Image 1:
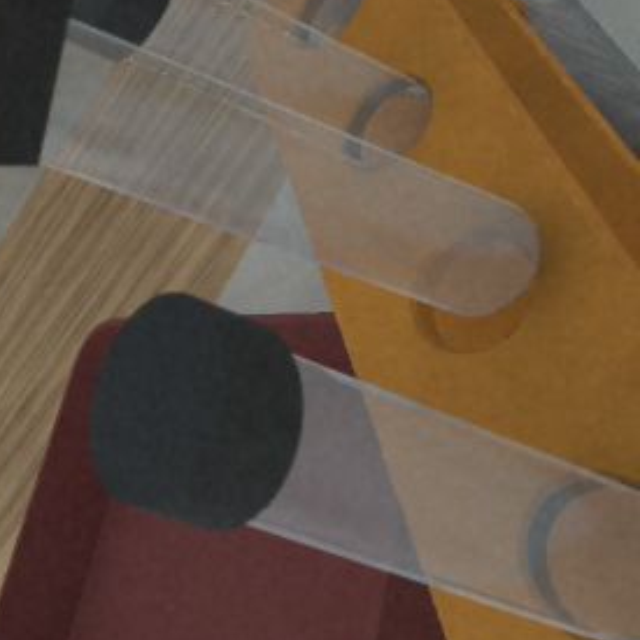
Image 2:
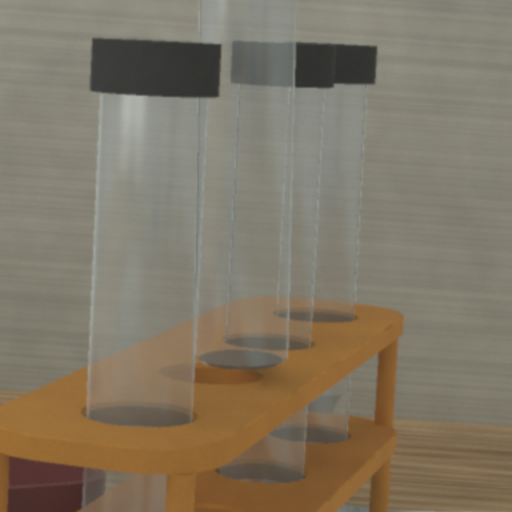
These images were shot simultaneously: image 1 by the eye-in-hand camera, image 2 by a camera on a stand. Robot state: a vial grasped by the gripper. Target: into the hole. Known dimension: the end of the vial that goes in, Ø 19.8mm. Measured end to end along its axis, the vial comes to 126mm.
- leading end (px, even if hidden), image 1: (481, 258)
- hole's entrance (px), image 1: (468, 290)
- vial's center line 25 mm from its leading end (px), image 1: (362, 211)
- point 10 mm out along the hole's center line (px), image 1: (422, 270)
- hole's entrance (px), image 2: (211, 373)
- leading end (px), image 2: (240, 359)
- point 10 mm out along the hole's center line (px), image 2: (213, 326)
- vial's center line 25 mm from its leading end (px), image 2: (243, 242)
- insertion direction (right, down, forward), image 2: [-0.05, 1.00, 0.08]
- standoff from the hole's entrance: 3.4 mm
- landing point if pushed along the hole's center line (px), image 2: (239, 375)
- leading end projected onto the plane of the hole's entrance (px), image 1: (497, 265)
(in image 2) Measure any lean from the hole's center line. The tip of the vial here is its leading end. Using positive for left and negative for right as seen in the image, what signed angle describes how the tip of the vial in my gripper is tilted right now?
-2°
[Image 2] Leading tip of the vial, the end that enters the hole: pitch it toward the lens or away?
Toward the lens
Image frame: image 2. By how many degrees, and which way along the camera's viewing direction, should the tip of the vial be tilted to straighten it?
3° toward the camera
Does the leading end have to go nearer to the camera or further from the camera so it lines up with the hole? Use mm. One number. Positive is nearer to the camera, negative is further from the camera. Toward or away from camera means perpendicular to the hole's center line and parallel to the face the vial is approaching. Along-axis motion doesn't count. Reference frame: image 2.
-0.6
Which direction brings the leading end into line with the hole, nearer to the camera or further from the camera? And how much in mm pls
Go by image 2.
0.6 mm further
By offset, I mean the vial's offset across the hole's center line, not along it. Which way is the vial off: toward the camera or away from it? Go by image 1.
Toward the camera, 2.2 mm.
